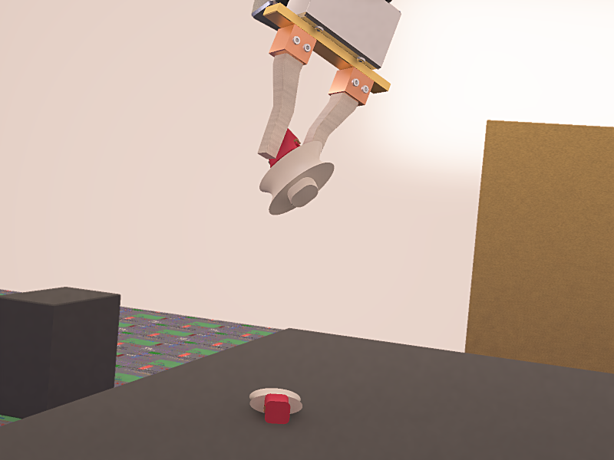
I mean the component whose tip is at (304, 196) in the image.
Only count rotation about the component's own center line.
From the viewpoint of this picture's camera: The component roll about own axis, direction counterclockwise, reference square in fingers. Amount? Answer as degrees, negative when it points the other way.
-13
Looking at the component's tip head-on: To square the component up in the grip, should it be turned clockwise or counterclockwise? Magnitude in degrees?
13° counterclockwise
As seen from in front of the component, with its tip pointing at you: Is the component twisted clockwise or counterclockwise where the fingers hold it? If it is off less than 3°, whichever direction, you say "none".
Clockwise
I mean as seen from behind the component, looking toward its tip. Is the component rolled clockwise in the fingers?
No
